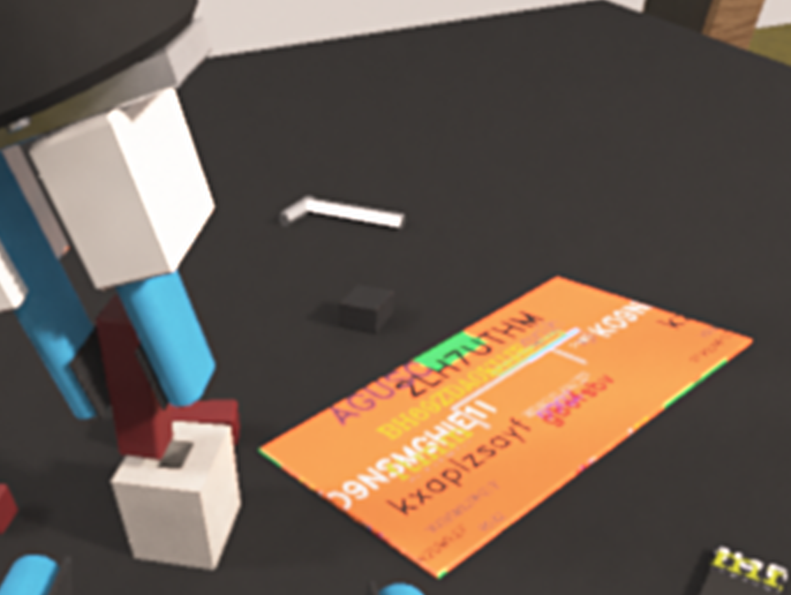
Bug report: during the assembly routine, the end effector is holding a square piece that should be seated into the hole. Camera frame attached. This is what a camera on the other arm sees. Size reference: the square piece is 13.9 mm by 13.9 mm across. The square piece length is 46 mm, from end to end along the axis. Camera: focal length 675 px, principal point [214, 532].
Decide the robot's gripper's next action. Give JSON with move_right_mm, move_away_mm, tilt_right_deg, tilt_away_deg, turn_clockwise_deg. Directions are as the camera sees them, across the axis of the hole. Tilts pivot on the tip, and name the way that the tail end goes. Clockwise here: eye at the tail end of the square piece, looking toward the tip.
{"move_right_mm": 5.6, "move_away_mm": 0.2, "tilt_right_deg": -4, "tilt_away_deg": 2, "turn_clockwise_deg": 0}

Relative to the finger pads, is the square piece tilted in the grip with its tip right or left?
Left

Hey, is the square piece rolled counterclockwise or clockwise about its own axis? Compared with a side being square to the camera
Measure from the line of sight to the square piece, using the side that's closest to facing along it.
Clockwise

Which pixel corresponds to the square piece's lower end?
[147, 445]

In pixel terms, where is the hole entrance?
[167, 453]

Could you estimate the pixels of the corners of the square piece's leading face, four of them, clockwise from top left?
[136, 431], [171, 437], [158, 461], [122, 454]

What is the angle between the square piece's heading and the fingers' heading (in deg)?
18°

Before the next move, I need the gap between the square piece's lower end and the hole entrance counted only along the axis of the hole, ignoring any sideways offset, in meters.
0.0047 m

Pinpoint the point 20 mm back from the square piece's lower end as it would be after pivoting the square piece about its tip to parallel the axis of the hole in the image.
[134, 391]

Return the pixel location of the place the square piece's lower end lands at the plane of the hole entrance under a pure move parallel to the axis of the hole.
[150, 457]
